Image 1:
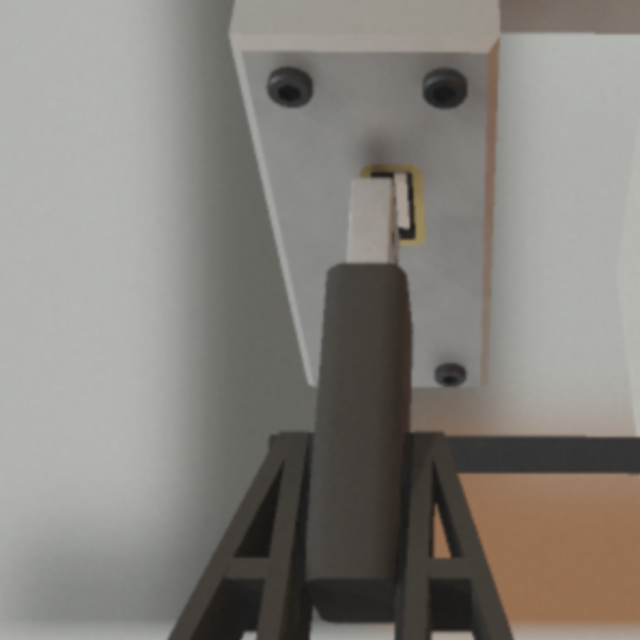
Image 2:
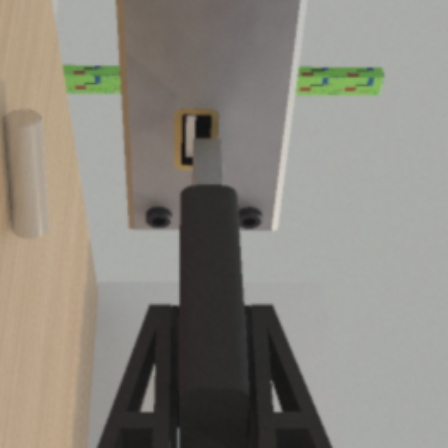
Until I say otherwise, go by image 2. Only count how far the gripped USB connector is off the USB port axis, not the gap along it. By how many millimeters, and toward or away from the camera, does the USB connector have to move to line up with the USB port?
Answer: 2.9 mm toward the camera.
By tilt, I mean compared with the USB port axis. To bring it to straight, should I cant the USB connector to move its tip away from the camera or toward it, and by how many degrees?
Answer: Tip toward the camera, 5°
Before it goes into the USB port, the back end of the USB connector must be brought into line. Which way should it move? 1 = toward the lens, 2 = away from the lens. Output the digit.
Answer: 2
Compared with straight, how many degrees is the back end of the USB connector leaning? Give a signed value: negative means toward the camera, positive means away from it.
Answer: -5°
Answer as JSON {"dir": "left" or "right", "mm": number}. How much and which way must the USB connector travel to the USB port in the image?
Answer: {"dir": "left", "mm": 1.6}
